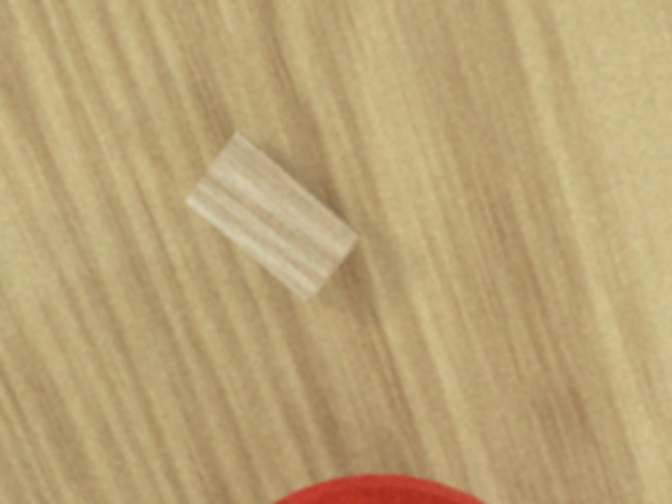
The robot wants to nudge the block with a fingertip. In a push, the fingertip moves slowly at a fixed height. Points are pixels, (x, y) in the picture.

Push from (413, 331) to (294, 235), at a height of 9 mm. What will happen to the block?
It slides along with almost no turn.

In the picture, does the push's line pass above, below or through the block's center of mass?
Through it

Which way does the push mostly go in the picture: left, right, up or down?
left
